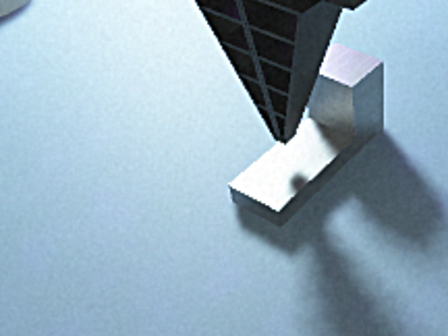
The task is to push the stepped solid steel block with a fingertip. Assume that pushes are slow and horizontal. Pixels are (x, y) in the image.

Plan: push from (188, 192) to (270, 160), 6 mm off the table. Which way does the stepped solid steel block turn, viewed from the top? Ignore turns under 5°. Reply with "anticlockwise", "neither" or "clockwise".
anticlockwise
